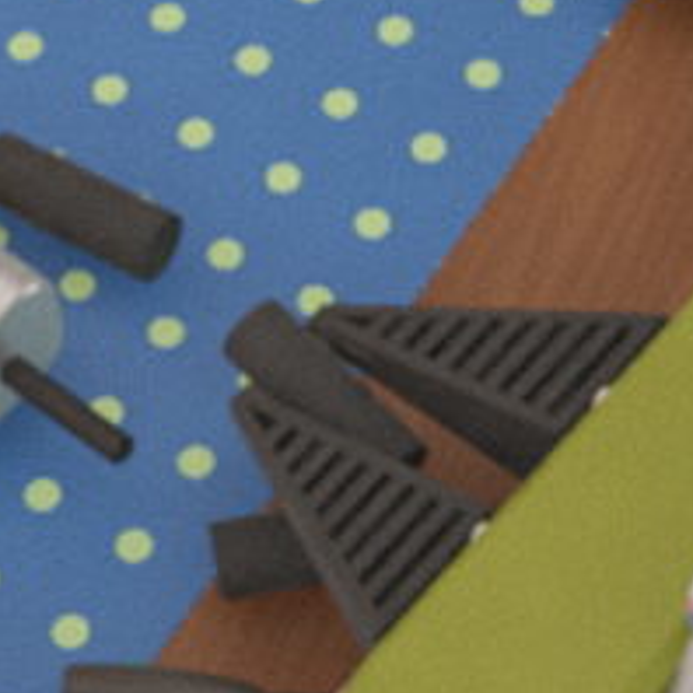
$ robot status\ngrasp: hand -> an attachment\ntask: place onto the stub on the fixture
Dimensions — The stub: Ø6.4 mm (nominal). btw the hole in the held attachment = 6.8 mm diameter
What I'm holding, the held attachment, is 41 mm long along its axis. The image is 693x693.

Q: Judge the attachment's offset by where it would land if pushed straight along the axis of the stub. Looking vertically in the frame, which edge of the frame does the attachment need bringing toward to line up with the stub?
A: The bottom edge
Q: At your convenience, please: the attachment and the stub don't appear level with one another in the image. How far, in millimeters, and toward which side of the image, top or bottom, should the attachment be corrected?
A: Toward the bottom, 32.6 mm
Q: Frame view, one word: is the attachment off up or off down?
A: up
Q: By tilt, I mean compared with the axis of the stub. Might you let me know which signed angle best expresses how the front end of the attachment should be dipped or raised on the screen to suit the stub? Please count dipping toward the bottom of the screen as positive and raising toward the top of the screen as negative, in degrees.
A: +9.3°
